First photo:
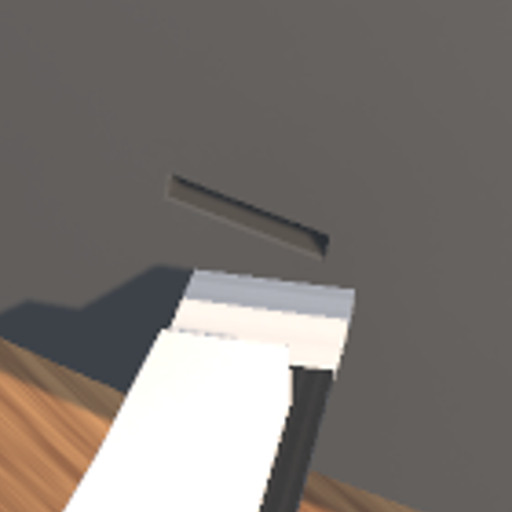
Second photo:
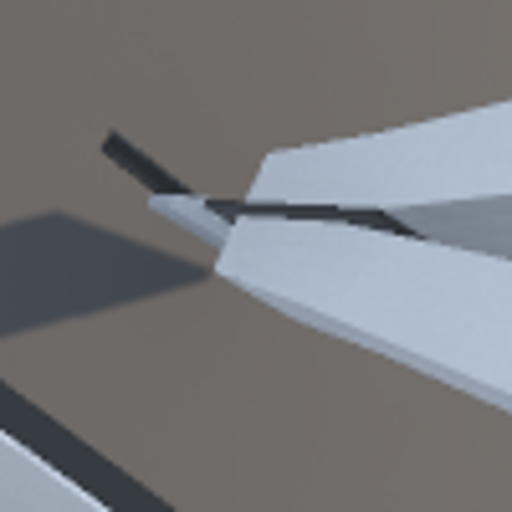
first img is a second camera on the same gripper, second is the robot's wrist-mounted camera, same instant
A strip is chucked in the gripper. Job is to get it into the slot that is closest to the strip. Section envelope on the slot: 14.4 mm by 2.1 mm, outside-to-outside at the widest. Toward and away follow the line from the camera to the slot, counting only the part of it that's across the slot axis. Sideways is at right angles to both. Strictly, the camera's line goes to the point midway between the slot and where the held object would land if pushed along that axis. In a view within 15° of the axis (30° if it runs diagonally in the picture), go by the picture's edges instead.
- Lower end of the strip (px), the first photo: (274, 285)
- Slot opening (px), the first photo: (245, 217)
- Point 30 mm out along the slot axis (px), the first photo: (76, 420)
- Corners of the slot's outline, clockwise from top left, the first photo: (170, 176), (326, 237), (321, 257), (167, 197)
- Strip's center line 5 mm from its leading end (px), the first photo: (261, 322)
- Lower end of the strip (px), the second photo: (206, 233)
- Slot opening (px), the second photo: (164, 186)
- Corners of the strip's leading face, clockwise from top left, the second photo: (152, 194), (262, 260), (257, 271), (147, 205)
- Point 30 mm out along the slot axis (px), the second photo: (298, 141)
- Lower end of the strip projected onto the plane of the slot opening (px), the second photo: (189, 237)
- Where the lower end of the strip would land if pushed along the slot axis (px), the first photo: (292, 261)
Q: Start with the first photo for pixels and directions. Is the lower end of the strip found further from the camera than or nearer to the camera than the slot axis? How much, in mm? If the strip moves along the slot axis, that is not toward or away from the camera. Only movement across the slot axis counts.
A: Further, 1 mm
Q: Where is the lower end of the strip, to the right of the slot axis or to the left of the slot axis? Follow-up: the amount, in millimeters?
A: Right, 5 mm
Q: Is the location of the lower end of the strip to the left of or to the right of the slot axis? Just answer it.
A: Right
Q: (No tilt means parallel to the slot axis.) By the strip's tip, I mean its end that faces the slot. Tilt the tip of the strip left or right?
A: Right
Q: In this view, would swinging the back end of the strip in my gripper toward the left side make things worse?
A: No
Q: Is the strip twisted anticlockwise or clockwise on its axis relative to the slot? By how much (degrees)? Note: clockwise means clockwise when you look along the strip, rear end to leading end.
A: Anticlockwise, 9.6 degrees
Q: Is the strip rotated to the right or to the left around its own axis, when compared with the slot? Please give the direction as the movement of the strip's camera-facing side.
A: Left
